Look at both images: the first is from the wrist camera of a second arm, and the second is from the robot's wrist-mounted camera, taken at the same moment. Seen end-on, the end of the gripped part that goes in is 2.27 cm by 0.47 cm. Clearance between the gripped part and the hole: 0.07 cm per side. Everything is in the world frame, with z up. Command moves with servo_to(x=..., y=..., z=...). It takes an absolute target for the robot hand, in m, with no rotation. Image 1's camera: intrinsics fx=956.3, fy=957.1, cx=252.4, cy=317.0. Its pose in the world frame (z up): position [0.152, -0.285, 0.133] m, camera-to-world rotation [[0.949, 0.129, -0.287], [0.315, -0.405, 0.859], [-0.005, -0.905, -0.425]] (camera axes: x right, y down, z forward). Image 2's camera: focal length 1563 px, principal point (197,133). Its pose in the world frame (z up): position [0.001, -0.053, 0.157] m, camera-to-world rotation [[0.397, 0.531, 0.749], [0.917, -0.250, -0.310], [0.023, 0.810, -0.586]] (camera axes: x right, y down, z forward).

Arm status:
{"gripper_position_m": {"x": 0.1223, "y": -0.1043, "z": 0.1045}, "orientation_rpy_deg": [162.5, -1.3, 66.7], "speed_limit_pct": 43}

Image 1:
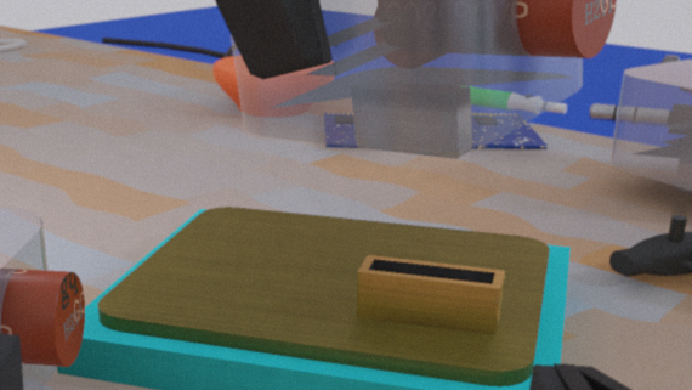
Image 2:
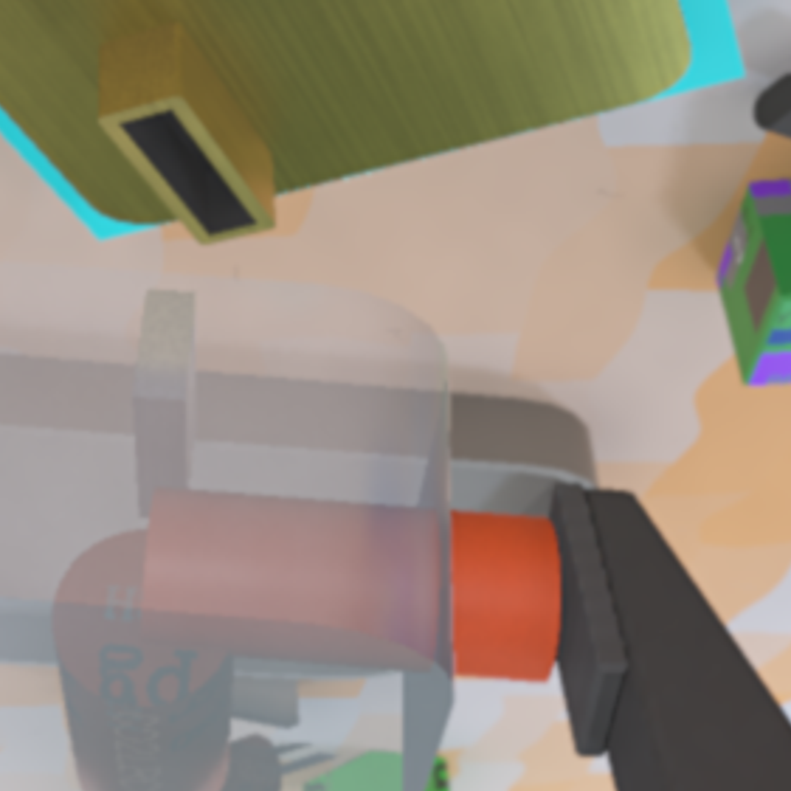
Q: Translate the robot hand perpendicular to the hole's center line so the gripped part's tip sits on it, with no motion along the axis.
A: servo_to(x=0.1276, y=-0.1041, z=0.1045)
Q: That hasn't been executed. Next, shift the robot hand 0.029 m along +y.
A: servo_to(x=0.1223, y=-0.0753, z=0.1045)
